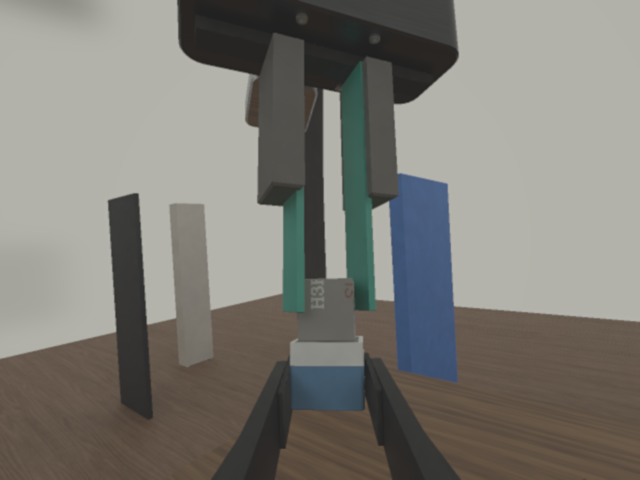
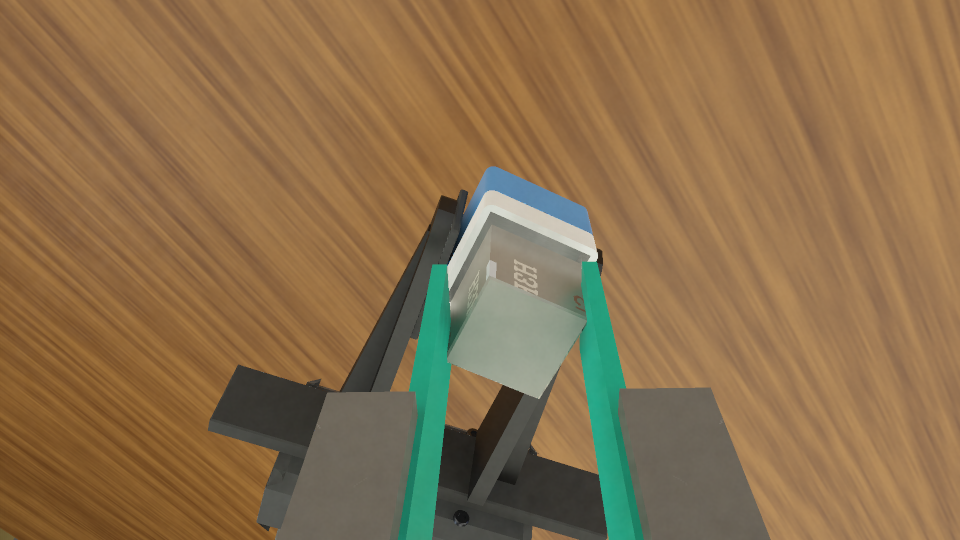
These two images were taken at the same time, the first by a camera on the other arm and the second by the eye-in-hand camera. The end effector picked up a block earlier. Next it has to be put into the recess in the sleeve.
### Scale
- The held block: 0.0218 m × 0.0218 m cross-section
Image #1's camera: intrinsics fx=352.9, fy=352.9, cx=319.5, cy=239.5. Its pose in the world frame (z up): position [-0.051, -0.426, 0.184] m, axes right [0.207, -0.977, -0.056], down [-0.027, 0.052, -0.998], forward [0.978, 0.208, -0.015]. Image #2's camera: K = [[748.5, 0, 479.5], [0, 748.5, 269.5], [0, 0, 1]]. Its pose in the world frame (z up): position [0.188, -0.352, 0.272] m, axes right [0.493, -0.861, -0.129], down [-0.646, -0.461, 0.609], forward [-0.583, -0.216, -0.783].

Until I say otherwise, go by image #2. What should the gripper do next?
It's lined up and straight, so guide it straight in.
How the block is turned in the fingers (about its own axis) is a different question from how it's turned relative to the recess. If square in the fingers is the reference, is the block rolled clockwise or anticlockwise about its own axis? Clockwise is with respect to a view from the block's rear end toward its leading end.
clockwise
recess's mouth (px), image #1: [329, 339]
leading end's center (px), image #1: [328, 338]
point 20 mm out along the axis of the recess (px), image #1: [328, 290]
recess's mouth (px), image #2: [516, 278]
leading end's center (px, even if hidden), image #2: [514, 282]
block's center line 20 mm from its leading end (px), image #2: [515, 329]
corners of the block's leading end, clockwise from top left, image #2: [492, 225], [577, 263], [534, 334], [453, 300]
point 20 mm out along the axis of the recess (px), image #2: [517, 325]
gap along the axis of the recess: 0 mm
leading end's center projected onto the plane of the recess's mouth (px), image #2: [514, 281]
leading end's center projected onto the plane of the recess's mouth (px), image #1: [328, 339]
